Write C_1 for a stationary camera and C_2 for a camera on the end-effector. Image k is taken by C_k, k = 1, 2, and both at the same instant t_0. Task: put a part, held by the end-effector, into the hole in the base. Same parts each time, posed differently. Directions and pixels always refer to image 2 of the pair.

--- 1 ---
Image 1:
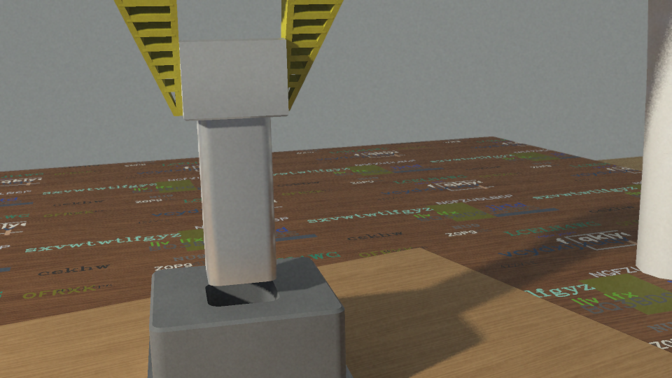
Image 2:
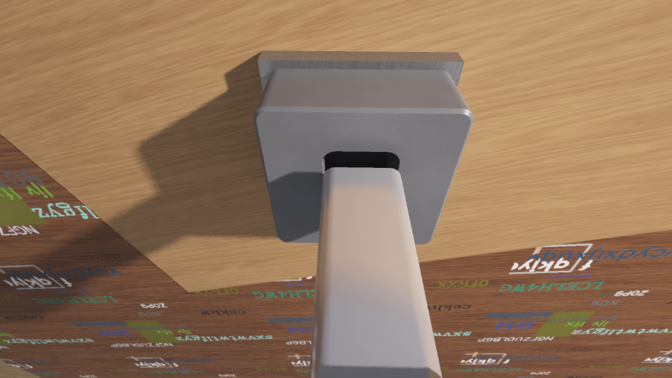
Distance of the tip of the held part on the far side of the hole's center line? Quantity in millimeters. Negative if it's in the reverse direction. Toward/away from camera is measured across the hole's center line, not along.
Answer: 0

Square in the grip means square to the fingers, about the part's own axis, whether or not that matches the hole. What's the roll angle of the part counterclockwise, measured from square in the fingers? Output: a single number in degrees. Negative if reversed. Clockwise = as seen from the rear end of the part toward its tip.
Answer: 0.0

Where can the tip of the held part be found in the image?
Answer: (360, 195)

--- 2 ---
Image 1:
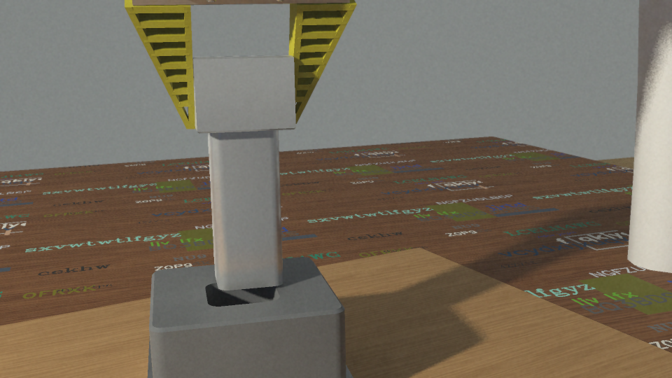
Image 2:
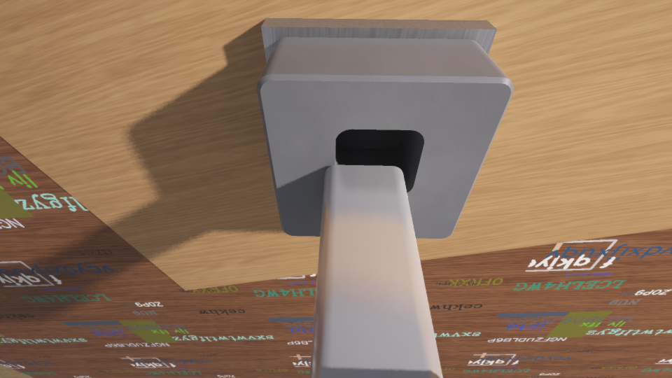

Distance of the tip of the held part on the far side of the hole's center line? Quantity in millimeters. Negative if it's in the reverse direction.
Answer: 17

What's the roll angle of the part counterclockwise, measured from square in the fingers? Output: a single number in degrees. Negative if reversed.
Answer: 0.0

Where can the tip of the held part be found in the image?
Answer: (362, 193)

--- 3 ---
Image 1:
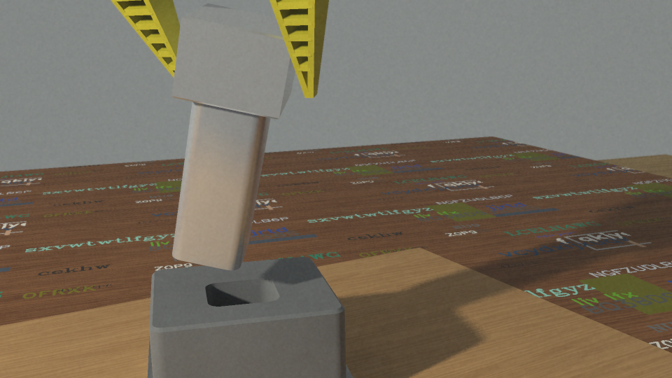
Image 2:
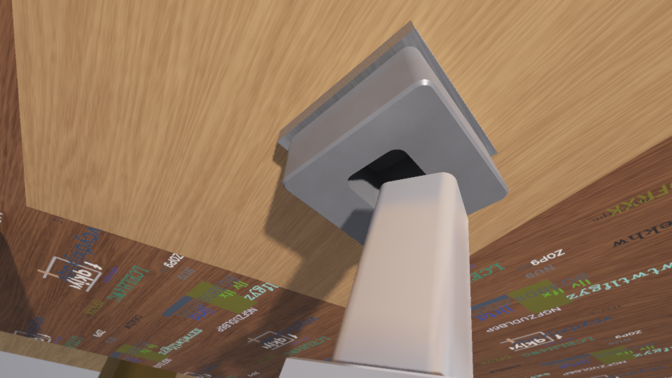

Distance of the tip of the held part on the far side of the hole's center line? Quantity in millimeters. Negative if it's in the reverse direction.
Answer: -4

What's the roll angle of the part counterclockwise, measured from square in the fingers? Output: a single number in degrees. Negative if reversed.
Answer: 26.3

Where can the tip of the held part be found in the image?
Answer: (423, 205)
